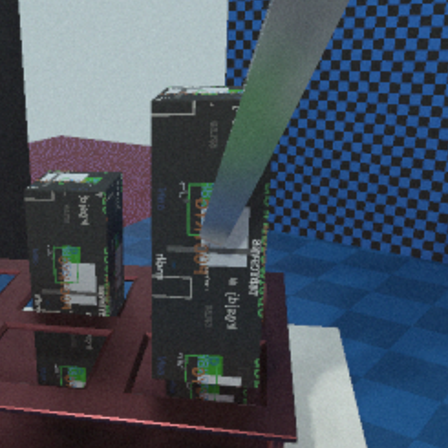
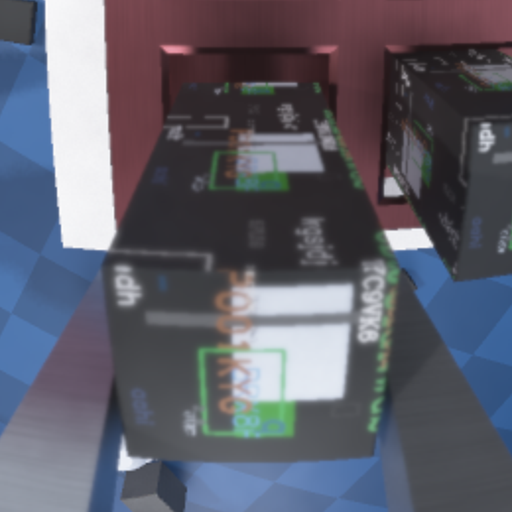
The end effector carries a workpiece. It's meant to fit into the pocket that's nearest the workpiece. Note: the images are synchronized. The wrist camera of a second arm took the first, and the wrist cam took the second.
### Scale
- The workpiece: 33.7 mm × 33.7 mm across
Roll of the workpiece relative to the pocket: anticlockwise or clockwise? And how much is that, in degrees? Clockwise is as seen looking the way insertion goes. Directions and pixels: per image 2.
0°
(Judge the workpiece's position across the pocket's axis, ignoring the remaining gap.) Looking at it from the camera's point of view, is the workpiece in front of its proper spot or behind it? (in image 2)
behind
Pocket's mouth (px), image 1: (199, 365)
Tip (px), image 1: (207, 359)
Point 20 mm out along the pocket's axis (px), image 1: (200, 313)
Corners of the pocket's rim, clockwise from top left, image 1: (149, 334), (260, 343), (260, 403), (130, 390)
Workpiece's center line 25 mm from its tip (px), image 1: (209, 292)
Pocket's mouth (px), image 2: (249, 131)
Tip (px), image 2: (250, 145)
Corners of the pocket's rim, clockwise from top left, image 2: (168, 54), (330, 54), (326, 201), (173, 201)
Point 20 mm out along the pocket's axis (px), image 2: (249, 159)
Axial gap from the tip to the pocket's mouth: 2.7 mm
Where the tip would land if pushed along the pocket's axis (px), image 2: (250, 141)
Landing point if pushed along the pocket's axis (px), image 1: (207, 365)
